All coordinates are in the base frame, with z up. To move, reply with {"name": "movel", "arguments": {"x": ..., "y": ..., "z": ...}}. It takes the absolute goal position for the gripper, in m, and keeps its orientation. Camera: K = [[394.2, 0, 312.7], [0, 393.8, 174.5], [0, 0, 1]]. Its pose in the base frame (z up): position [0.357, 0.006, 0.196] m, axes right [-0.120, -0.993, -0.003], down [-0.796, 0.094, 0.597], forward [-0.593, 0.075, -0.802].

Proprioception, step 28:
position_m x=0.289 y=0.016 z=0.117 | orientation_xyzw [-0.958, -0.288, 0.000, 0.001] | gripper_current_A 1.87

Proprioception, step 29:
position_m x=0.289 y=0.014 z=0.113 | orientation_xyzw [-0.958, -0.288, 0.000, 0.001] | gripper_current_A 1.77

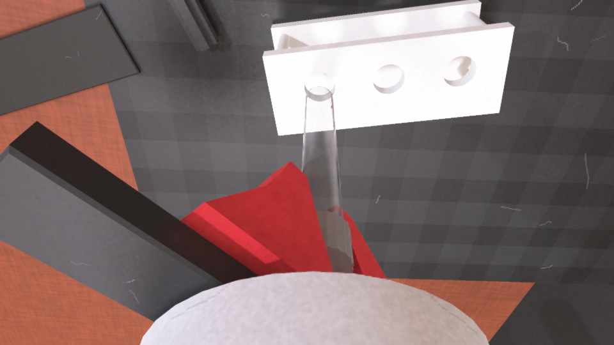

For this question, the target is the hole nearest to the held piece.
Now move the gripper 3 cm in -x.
{"name": "movel", "arguments": {"x": 0.259, "y": 0.014, "z": 0.113}}

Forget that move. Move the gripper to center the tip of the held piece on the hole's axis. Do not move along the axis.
{"name": "movel", "arguments": {"x": 0.288, "y": 0.014, "z": 0.113}}

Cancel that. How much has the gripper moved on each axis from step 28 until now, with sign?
x=0.000 y=-0.002 z=-0.004
